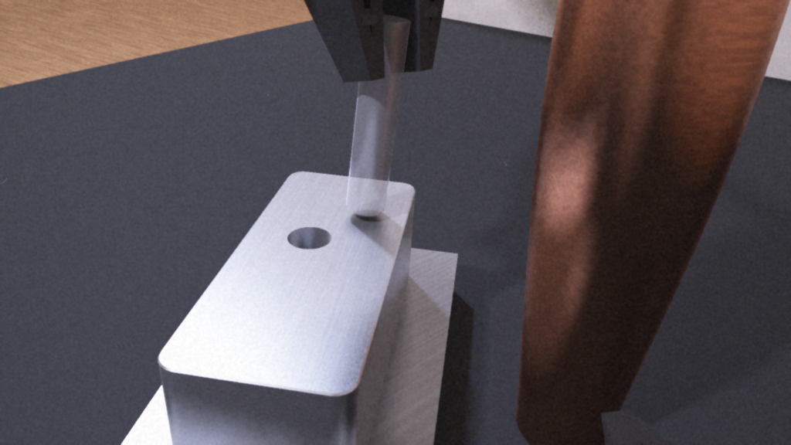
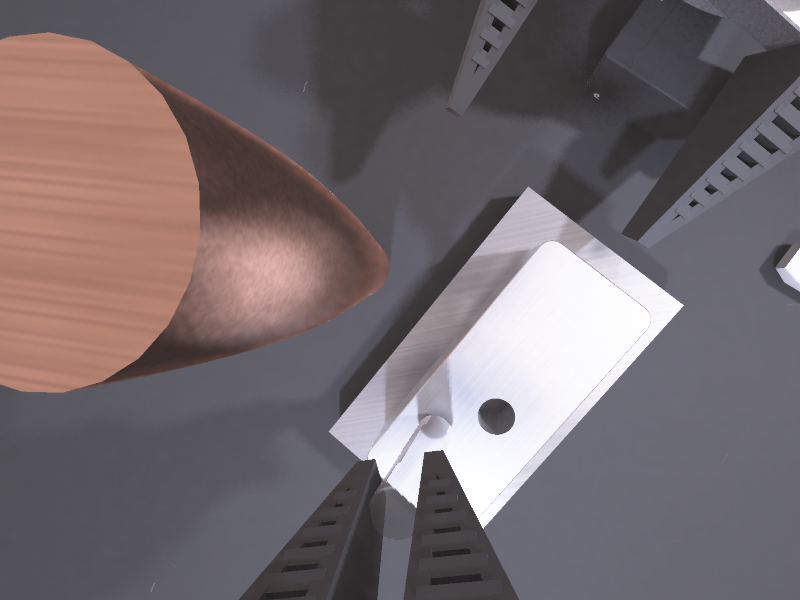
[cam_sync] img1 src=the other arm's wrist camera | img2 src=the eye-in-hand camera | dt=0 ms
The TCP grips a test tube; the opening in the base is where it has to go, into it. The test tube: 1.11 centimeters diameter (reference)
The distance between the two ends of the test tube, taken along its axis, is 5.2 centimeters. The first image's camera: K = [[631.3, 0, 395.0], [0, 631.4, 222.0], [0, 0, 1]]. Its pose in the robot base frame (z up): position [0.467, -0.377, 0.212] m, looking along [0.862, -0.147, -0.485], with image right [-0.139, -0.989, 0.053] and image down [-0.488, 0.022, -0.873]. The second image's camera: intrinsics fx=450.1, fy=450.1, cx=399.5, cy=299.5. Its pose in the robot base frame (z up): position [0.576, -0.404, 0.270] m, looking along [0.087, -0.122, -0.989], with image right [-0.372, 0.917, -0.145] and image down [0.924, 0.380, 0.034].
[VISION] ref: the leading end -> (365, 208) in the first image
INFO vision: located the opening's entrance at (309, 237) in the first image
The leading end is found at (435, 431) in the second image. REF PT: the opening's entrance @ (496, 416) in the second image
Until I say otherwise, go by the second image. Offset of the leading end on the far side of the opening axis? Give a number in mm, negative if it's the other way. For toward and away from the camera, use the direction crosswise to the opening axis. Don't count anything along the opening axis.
4.9
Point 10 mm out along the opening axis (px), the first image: (309, 204)
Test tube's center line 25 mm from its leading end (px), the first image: (375, 123)
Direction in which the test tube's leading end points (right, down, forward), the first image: [-0.13, 0.89, 0.44]
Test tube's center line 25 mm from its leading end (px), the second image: (419, 462)
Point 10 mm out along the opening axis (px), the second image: (498, 426)
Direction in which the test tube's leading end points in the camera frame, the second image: [0.24, -0.04, 0.97]
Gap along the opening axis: 2.2 mm
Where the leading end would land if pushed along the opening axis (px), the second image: (435, 429)
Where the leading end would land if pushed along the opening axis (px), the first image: (365, 215)
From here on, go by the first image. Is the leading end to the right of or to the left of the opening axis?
Right
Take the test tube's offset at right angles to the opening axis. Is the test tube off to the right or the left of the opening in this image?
The right
